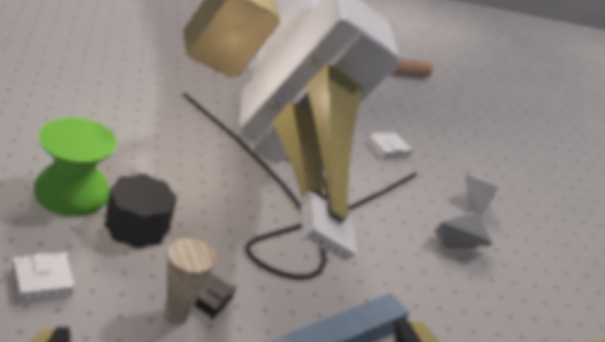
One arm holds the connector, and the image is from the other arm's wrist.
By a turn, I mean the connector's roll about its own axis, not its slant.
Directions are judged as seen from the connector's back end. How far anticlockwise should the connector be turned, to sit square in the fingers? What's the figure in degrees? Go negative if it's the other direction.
-2
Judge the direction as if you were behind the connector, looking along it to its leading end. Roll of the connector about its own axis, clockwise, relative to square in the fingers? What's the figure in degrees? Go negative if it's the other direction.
-2
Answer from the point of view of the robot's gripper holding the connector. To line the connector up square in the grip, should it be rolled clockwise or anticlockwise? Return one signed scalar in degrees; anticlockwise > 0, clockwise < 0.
-2
